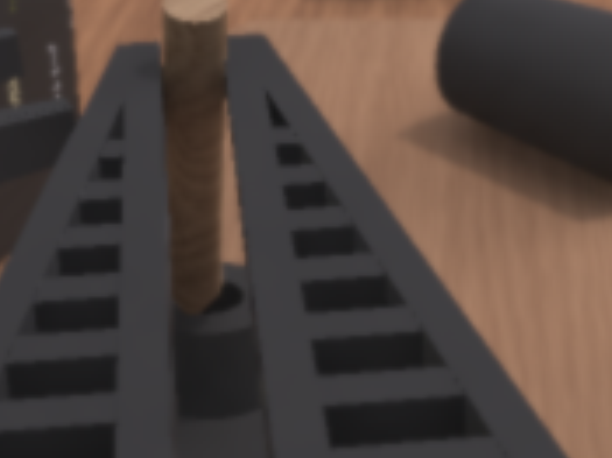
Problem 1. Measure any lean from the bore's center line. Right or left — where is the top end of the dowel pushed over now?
It is pushed over to the right.
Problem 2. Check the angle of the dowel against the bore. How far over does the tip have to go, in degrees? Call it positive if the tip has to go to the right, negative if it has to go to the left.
+2.8°
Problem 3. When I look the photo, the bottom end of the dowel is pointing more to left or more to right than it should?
left
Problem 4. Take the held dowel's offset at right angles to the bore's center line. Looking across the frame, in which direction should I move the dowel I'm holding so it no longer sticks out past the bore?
To the right.
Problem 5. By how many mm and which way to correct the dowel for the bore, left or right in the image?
2.1 mm right
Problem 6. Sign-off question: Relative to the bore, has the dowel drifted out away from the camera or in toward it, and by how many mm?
In toward the camera, 3.3 mm
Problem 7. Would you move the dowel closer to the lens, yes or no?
No
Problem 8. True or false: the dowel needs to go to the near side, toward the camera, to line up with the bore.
False
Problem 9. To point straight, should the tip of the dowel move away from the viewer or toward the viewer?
toward
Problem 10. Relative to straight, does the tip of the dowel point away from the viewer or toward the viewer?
away
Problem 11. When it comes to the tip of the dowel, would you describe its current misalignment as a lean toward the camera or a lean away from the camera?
Away
